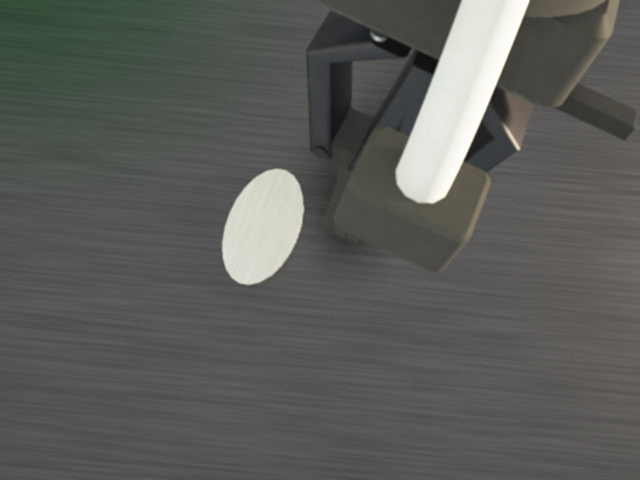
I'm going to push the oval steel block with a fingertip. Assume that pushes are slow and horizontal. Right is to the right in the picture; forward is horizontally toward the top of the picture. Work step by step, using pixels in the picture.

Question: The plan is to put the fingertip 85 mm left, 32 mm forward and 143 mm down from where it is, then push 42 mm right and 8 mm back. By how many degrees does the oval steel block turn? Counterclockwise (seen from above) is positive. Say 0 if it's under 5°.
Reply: Center of mass: (263, 227)
Path: (197, 178) to (269, 192)
Looking along the push, its line passes 21 mm left of the center of mass.
Pushing on the left turns it clockwise.
Answer: -33
